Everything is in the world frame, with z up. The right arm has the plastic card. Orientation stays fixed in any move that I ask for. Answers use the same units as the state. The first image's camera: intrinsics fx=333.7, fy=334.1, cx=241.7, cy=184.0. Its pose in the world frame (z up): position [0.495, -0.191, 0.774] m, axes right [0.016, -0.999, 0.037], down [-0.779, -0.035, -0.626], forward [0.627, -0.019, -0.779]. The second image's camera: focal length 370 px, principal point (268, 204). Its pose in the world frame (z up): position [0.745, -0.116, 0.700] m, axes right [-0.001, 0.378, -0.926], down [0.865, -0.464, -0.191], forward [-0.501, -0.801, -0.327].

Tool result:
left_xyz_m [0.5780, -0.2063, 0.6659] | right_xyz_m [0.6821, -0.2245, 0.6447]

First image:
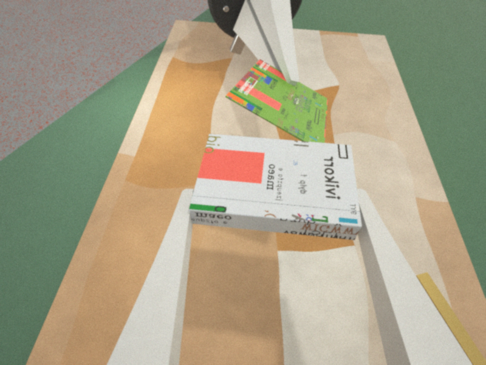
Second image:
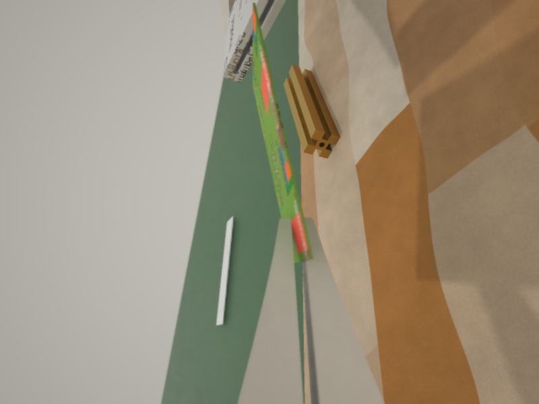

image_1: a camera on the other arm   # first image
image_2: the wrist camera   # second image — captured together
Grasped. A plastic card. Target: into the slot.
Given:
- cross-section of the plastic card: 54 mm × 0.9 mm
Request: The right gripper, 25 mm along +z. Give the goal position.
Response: [0.6821, -0.2245, 0.6697]

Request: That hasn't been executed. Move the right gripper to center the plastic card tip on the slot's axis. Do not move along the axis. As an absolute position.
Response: [0.6818, -0.2269, 0.6433]
